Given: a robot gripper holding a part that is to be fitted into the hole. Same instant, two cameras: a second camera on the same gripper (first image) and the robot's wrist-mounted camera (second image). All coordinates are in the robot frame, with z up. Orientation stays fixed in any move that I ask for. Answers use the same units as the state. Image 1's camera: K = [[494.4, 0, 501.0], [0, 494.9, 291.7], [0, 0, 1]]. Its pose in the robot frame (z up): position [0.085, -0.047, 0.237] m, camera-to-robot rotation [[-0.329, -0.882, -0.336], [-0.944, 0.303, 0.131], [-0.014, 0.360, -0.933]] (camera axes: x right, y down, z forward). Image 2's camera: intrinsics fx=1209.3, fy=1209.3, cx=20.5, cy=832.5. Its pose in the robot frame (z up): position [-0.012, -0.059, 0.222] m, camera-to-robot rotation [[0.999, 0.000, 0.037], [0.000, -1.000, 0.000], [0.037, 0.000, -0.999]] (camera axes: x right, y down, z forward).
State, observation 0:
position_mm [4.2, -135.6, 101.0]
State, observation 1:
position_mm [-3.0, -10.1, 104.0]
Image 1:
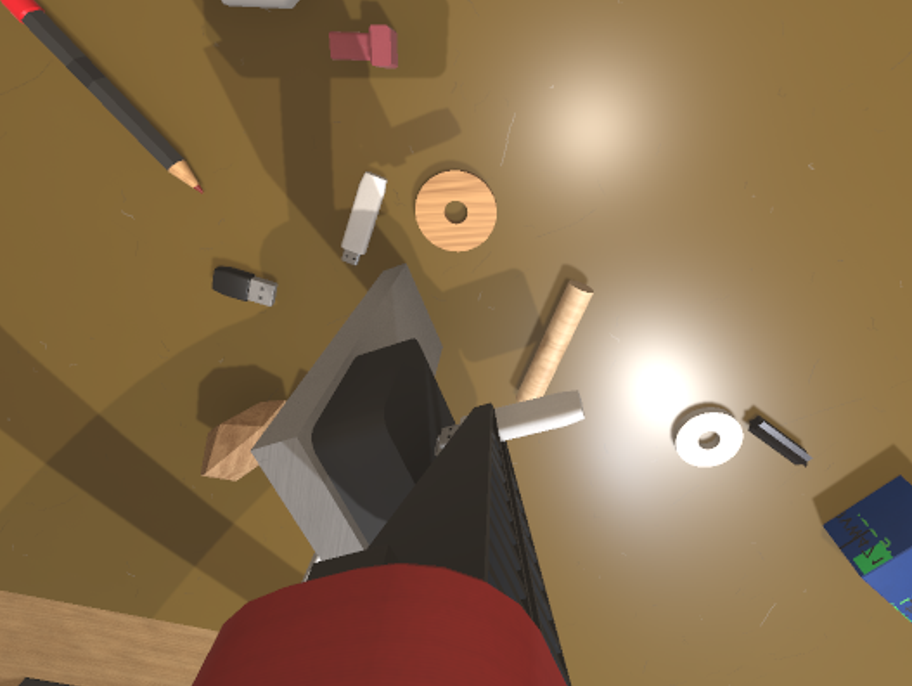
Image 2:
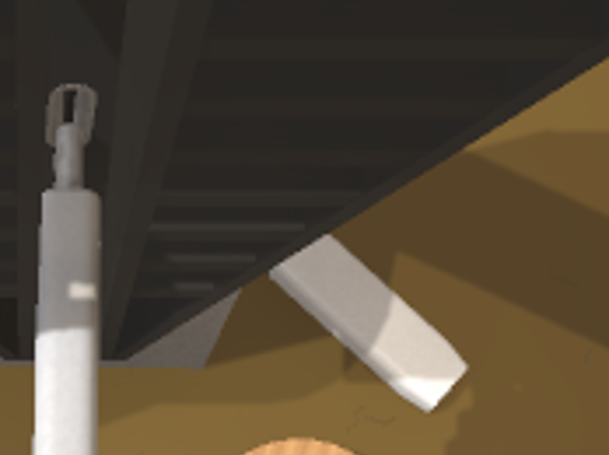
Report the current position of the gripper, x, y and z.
[-3.0, -10.1, 104.0]

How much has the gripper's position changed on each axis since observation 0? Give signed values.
[-7.2, 125.5, 3.0]
